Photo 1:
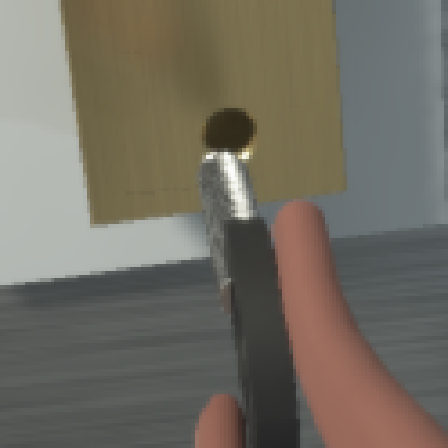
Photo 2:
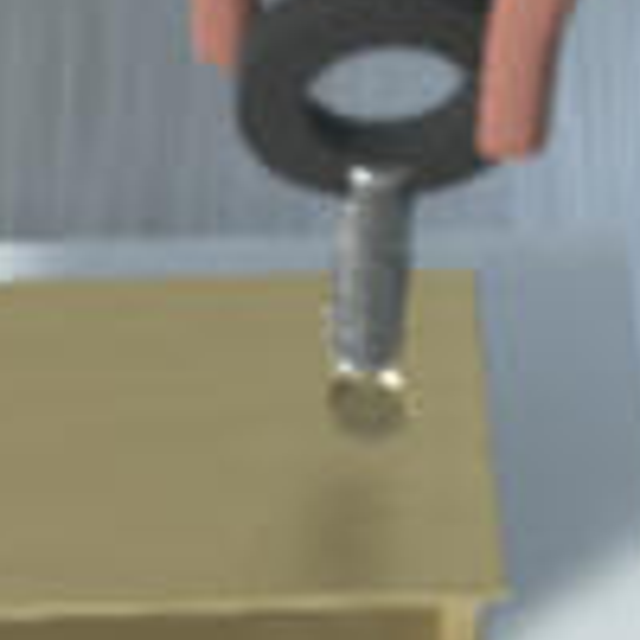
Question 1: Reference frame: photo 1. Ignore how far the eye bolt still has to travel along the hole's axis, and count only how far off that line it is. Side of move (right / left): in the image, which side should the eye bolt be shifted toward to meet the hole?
Right
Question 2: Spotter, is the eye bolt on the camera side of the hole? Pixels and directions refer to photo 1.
Yes
